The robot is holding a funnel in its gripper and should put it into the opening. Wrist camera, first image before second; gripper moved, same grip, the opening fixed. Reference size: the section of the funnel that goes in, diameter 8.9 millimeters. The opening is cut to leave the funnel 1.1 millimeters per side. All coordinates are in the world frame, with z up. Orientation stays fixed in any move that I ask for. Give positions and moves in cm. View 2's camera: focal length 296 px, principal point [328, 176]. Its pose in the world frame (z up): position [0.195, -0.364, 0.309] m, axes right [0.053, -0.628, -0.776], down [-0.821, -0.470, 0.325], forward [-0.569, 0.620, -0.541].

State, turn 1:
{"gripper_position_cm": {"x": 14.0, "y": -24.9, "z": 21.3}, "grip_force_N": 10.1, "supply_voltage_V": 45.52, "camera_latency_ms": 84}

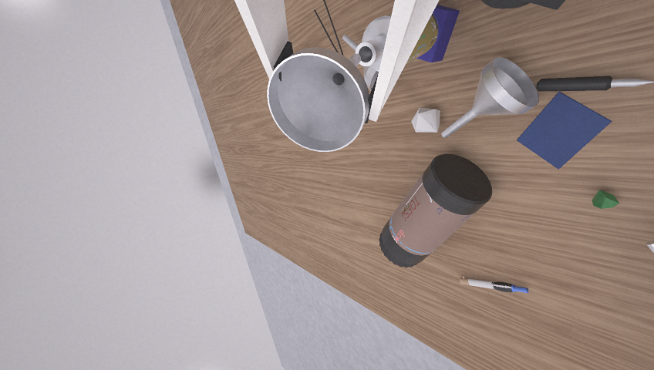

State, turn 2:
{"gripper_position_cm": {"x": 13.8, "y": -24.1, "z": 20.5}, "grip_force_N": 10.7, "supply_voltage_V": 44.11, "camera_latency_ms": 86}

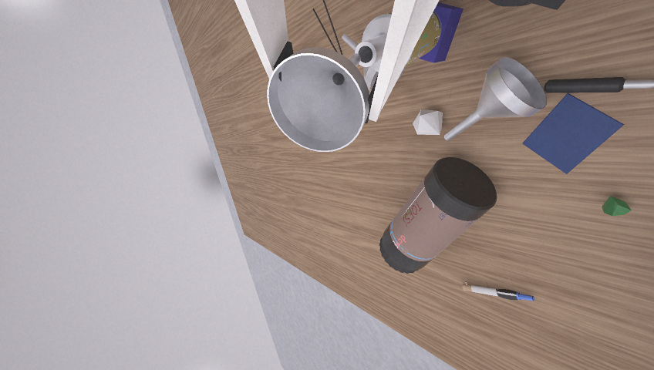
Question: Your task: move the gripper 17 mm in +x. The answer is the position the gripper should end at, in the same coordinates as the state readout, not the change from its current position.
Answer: {"x": 15.5, "y": -24.1, "z": 20.5}
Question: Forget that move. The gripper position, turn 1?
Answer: {"x": 14.0, "y": -24.9, "z": 21.3}
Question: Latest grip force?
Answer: 10.7 N
